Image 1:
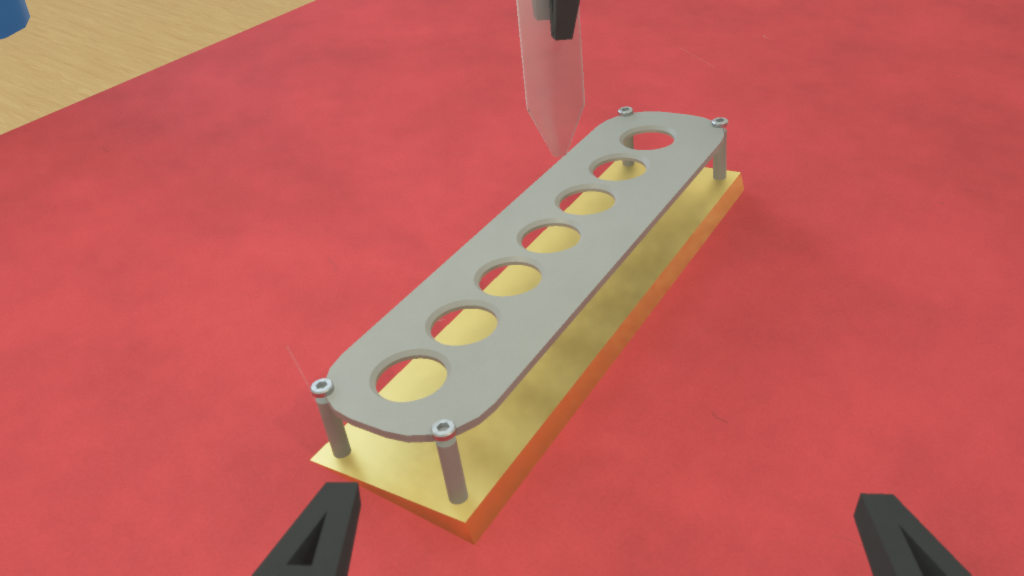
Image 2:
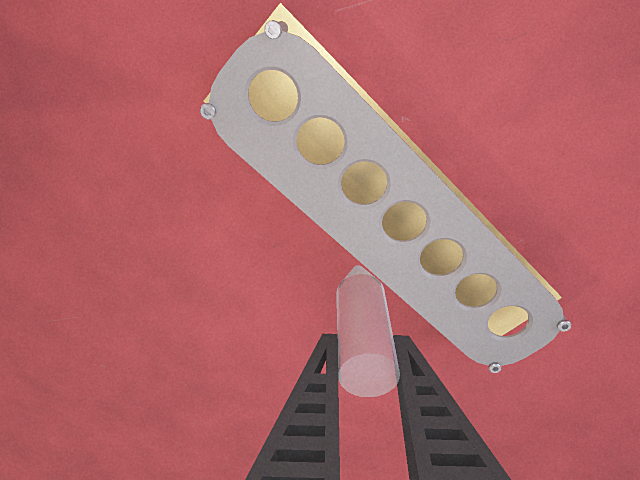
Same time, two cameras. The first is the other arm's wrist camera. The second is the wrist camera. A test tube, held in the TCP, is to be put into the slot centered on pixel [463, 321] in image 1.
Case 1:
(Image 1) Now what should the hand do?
Swing the test tube's back end 2 deg nearer to the camera, pivoting on its tip. Move the test tube 32.8 mm to the left and 20.1 mm nearer to the camera. Then slide it straight in.
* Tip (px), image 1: (559, 154)
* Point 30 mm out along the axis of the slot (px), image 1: (445, 228)
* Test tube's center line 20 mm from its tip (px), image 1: (554, 83)
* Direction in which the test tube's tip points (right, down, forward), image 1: [0.10, 0.85, 0.52]
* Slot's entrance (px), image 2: (320, 142)
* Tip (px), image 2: (357, 270)
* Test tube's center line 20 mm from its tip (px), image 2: (361, 305)
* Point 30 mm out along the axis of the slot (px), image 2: (315, 166)
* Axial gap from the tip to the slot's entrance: 36.7 mm
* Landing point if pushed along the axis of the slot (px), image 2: (356, 224)
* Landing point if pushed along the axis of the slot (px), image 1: (571, 266)
